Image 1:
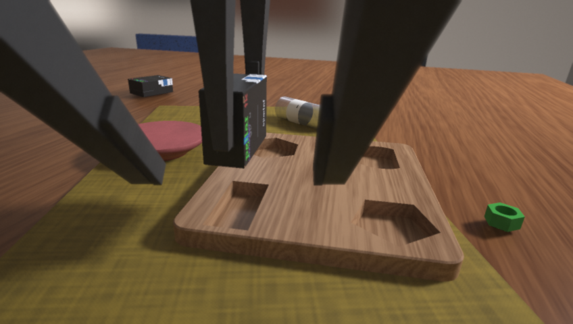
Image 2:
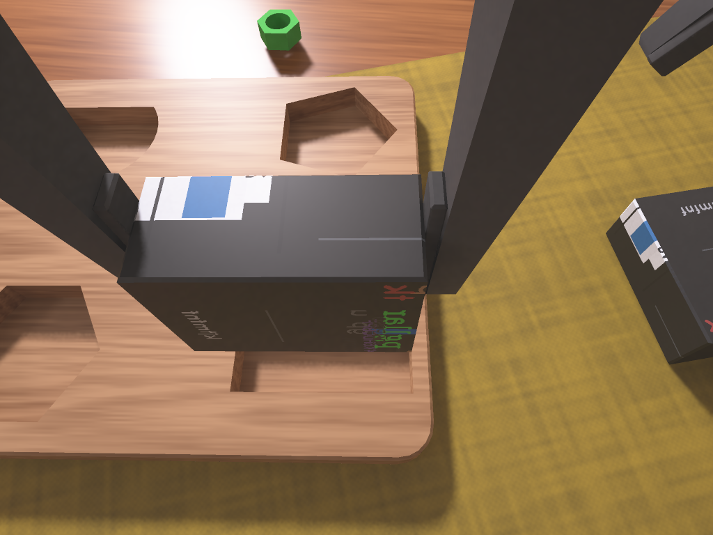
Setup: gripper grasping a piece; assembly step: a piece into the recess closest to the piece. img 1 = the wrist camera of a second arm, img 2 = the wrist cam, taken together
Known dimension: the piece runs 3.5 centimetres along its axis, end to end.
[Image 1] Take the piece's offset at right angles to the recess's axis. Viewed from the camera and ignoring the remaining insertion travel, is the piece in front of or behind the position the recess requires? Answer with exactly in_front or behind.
behind
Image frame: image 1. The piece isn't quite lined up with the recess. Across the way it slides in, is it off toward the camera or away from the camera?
away
